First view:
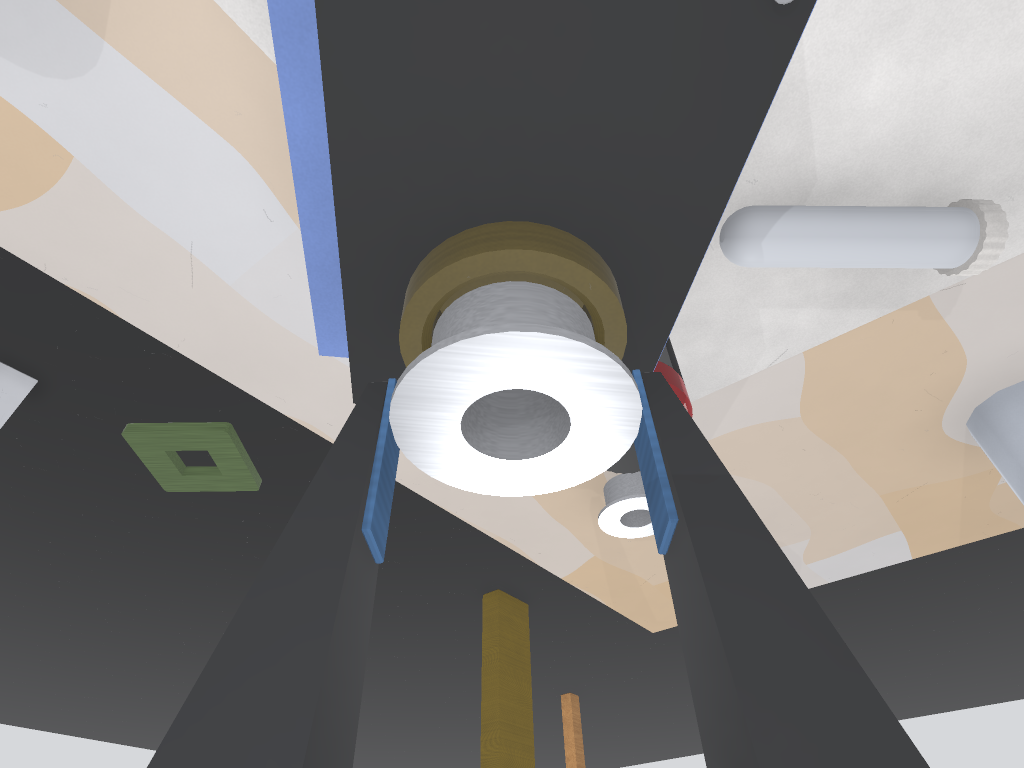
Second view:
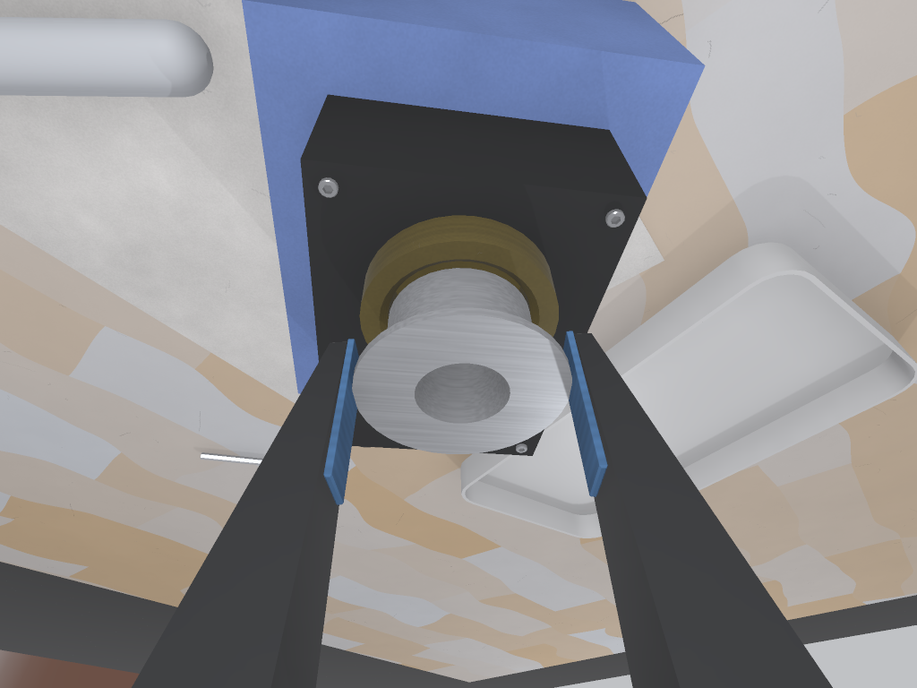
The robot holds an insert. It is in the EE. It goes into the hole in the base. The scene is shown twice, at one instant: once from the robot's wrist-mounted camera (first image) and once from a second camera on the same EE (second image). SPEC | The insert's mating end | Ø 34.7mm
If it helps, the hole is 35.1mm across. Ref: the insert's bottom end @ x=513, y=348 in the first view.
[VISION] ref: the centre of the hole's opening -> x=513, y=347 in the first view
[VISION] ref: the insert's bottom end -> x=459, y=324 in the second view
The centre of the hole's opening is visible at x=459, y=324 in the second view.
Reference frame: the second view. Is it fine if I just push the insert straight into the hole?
Yes. It's lined up and straight, so push it straight in.
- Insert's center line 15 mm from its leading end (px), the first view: x=514, y=399
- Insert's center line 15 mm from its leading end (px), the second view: x=461, y=371
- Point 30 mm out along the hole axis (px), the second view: x=463, y=425
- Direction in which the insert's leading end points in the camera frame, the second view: [-0.02, -0.72, 0.70]
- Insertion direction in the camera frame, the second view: [-0.02, -0.72, 0.70]
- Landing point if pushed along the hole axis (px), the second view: x=459, y=324
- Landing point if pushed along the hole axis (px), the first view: x=513, y=347
